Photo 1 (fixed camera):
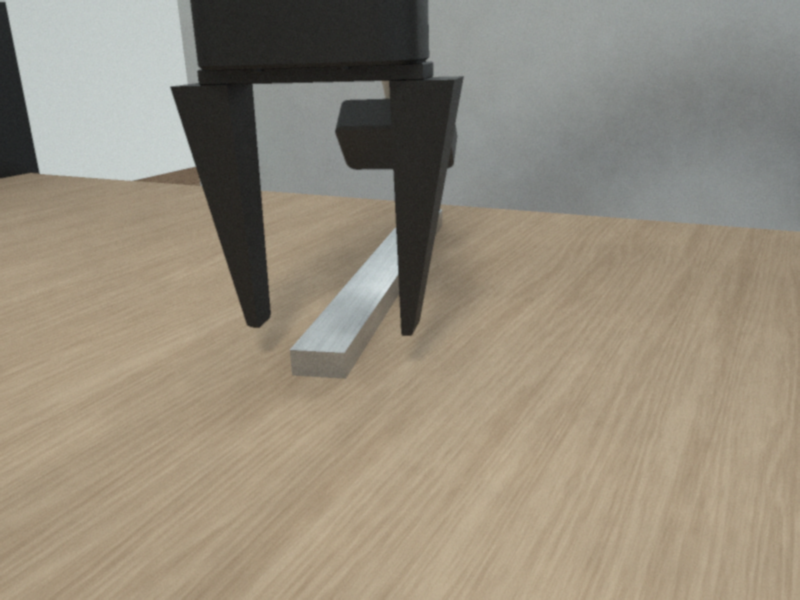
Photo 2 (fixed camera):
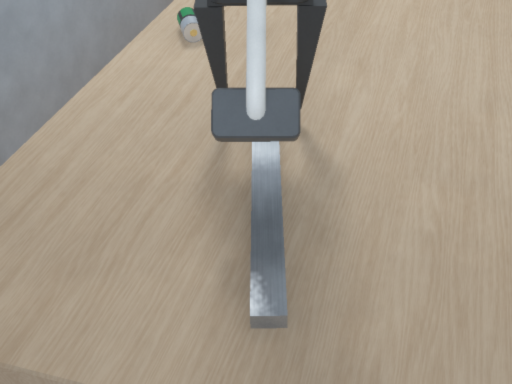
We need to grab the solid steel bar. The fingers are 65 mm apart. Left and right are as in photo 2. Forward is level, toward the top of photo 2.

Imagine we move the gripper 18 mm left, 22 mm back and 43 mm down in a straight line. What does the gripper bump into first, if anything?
The table
